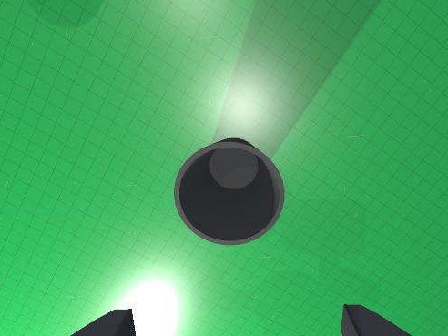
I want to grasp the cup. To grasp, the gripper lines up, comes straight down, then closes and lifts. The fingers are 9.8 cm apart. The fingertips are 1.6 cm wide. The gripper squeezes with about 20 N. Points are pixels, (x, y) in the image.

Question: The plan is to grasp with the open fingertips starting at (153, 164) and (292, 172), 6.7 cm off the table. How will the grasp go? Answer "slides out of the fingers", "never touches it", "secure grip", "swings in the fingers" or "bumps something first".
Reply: secure grip
